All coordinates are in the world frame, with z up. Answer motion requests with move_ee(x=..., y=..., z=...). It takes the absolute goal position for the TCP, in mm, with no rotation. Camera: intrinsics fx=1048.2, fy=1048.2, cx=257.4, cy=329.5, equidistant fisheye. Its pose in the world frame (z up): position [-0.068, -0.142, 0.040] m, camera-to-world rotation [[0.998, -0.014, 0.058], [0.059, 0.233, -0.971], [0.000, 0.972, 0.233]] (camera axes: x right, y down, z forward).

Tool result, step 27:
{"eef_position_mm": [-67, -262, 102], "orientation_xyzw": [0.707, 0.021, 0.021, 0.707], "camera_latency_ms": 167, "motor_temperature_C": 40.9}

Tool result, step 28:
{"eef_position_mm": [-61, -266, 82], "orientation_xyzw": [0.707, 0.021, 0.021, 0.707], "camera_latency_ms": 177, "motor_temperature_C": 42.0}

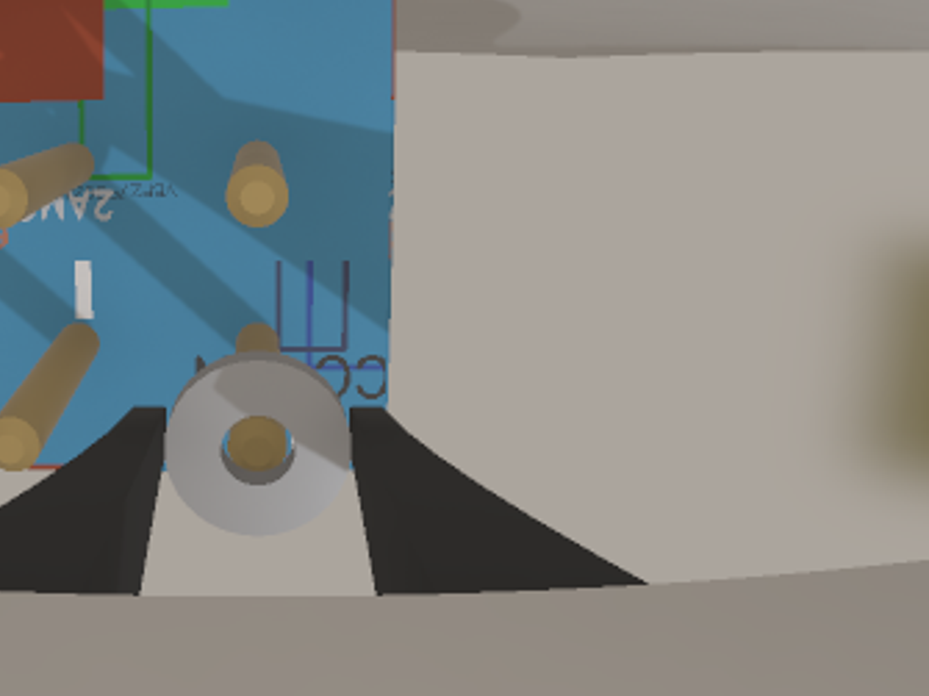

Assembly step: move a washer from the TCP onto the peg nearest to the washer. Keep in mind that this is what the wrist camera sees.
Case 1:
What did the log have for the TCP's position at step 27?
[-67, -262, 102]
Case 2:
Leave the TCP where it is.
move_ee(x=-61, y=-266, z=82)
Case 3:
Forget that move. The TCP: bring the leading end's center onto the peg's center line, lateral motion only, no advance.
move_ee(x=-61, y=-266, z=85)
